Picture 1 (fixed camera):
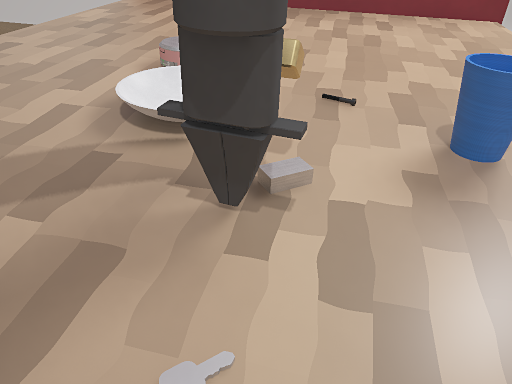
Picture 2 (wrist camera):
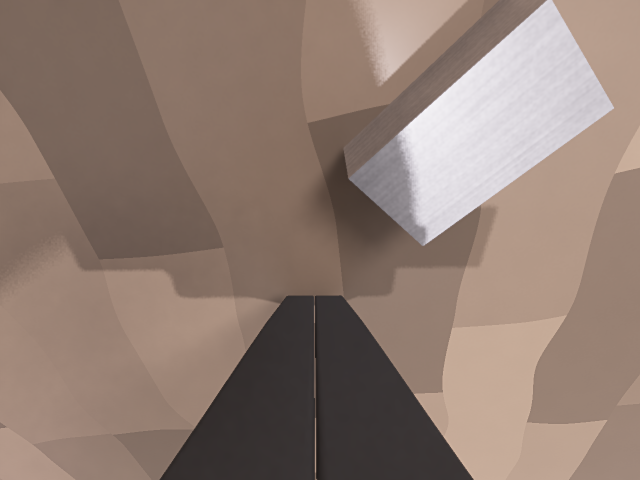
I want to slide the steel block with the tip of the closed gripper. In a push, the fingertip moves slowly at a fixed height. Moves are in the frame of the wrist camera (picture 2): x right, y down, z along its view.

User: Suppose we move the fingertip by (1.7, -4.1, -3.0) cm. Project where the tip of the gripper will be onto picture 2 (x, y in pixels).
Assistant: (396, 128)

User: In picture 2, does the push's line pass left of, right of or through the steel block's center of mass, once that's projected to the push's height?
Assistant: Left of it

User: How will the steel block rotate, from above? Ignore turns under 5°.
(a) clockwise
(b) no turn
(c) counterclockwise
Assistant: a

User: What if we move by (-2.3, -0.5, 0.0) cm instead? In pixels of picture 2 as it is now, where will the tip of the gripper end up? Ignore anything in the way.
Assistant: (231, 289)

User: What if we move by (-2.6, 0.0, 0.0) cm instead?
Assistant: (222, 306)

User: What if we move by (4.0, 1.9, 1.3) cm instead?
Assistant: (442, 358)

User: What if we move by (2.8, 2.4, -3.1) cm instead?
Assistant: (450, 450)
